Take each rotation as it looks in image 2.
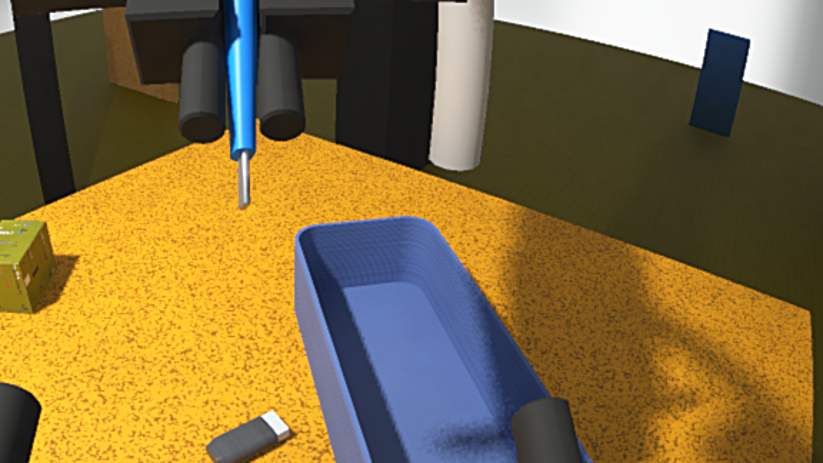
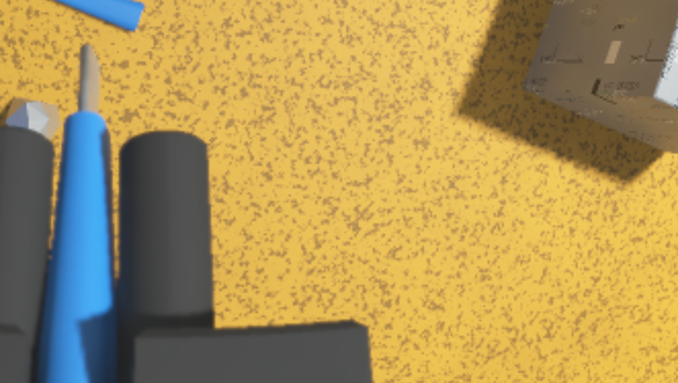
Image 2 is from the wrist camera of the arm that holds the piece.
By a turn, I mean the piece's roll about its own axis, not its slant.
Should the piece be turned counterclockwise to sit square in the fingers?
no
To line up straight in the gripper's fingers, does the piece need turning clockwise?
yes
